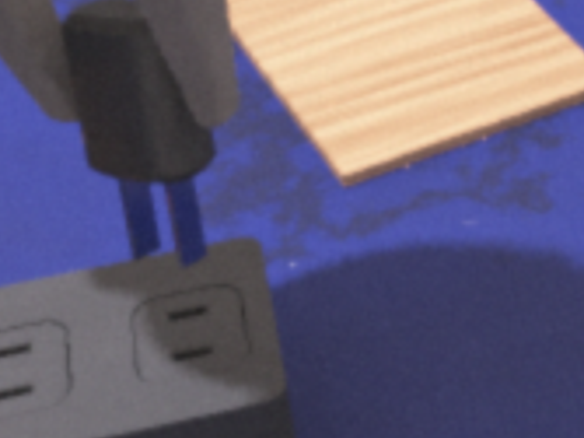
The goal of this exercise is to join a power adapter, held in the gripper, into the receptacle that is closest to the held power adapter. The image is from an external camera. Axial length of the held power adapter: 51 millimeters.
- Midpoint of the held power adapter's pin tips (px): (170, 258)
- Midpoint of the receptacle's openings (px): (189, 332)
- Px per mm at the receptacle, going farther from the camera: 3.2
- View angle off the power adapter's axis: 69°
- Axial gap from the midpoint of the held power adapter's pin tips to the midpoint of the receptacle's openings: 16 mm
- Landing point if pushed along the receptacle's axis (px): (183, 323)
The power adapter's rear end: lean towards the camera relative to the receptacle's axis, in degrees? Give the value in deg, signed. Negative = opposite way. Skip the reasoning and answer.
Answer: -16
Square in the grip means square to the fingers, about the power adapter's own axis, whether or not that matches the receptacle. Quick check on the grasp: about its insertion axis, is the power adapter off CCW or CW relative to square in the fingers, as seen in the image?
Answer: CW
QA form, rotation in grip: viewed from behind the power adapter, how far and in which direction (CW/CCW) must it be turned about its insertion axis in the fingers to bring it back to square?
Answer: 12° CCW
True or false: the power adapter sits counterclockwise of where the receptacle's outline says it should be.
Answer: True.
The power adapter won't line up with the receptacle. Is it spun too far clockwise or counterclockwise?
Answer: It's spun 43° too far counterclockwise.
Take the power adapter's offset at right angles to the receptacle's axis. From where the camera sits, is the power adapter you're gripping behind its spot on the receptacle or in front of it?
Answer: Behind
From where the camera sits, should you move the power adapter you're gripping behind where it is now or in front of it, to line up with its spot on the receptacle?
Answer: In front
